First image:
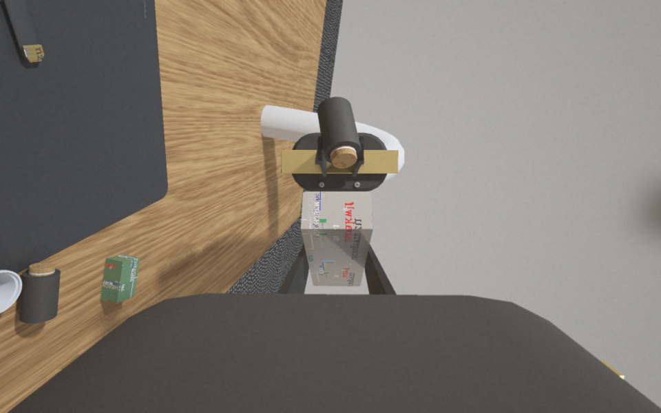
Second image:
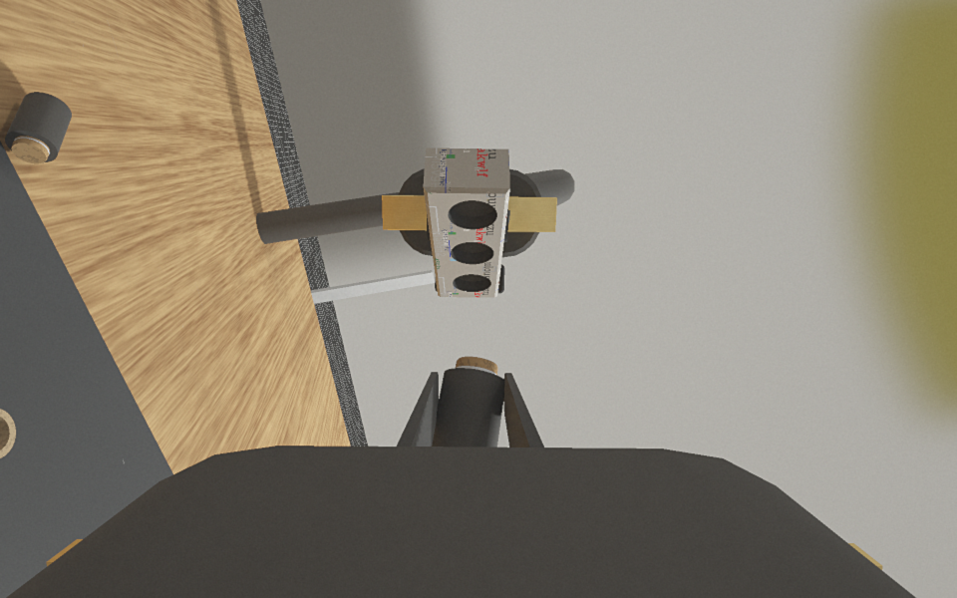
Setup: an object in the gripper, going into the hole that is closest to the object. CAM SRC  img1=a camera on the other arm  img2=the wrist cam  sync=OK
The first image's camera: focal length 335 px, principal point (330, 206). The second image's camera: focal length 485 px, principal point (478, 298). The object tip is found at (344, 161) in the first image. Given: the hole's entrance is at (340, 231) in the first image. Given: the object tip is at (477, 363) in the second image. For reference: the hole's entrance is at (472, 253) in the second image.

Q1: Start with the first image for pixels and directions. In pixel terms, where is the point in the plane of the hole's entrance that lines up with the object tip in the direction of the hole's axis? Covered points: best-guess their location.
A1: (345, 230)
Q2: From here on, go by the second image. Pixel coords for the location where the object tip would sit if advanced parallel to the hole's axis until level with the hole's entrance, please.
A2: (478, 255)
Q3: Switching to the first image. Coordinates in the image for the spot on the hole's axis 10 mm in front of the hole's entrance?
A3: (340, 215)
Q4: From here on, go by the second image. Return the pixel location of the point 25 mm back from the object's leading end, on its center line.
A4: (466, 430)
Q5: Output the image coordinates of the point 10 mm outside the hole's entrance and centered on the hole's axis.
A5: (472, 275)
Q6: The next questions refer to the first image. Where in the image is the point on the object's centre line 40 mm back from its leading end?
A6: (334, 112)
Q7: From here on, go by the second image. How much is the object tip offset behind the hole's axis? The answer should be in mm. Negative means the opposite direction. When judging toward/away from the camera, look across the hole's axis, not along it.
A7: 1.3
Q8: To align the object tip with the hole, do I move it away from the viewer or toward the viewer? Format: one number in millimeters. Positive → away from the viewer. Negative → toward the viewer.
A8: -1.3
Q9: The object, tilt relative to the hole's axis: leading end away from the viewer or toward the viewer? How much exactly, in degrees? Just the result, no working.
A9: toward, 1°
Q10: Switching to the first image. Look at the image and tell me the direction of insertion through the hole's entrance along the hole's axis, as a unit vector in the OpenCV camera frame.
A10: [-0.01, 0.87, -0.49]
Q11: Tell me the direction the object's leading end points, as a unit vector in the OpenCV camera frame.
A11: [0.14, 0.87, -0.47]
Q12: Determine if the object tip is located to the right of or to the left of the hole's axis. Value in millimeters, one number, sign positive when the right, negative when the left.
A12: 2.4
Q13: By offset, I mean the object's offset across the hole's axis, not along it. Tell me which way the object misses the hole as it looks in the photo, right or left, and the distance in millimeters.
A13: Right, 2.4 millimeters
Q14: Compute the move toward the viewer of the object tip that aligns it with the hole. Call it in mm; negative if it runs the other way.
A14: -1.2
